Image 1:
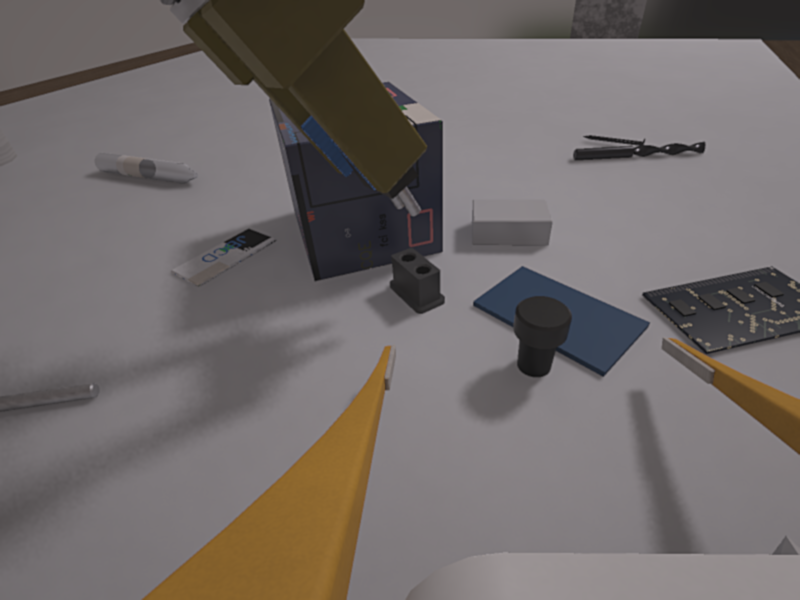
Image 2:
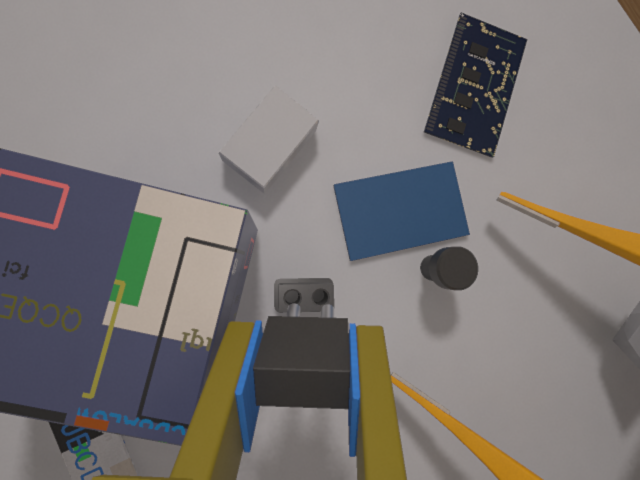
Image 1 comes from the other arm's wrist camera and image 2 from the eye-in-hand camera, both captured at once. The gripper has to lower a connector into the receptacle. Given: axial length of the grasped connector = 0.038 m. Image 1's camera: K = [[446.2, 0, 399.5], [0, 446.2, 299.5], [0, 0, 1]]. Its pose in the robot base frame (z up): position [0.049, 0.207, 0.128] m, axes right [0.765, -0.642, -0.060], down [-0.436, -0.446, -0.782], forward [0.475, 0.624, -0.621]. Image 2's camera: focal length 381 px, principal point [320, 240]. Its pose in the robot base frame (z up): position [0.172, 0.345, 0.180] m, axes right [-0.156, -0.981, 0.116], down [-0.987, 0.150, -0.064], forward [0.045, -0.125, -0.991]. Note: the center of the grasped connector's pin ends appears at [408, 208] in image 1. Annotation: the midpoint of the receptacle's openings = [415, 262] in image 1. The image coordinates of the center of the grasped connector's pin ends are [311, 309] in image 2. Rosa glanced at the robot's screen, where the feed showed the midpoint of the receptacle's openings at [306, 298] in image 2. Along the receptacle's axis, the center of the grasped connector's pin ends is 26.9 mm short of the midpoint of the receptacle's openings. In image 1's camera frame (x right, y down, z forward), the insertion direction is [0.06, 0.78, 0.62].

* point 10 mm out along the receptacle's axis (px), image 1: [414, 243]
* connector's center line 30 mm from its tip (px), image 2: [304, 367]
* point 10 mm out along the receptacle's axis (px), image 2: [308, 300]
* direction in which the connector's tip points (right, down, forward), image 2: [0.04, -0.37, 0.93]
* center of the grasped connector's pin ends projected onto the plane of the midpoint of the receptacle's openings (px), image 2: [305, 302]
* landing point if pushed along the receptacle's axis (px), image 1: [411, 263]
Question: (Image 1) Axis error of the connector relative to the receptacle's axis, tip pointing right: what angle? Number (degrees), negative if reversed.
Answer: 27
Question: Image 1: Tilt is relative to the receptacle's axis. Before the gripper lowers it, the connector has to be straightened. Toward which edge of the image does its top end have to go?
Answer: Right
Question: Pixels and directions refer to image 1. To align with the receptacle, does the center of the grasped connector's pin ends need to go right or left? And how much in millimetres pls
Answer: right, 2 mm
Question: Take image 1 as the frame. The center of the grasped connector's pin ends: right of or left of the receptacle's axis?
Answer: left
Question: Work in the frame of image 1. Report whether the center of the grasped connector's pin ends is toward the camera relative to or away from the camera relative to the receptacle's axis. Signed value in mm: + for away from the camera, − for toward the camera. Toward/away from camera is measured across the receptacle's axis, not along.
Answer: 0
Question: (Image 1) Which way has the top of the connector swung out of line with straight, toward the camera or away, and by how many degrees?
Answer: Toward the camera, 6°
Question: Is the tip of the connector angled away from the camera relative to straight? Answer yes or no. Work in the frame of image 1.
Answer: yes
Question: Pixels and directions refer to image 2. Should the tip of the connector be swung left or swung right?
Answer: It should be swung left.
